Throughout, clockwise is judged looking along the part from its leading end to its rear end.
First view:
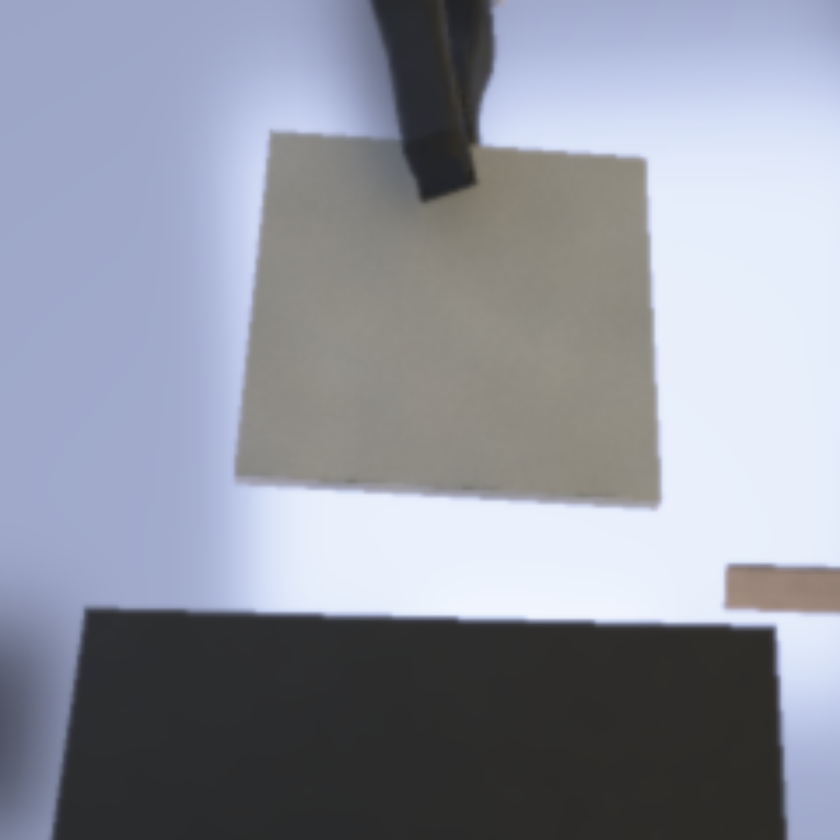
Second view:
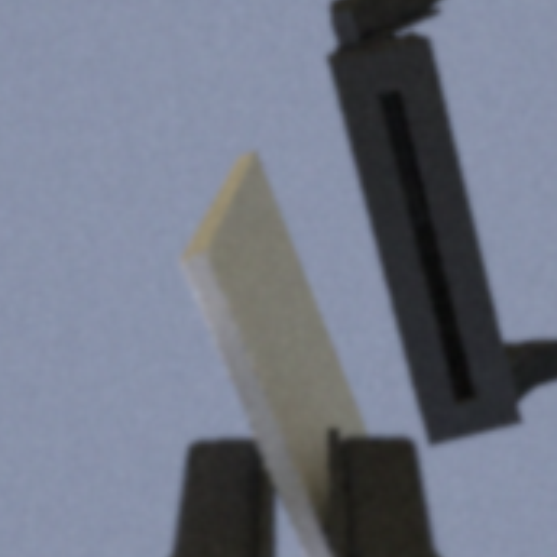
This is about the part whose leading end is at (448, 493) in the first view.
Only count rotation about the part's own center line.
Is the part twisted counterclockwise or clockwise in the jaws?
clockwise
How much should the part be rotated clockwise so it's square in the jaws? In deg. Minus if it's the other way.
-20
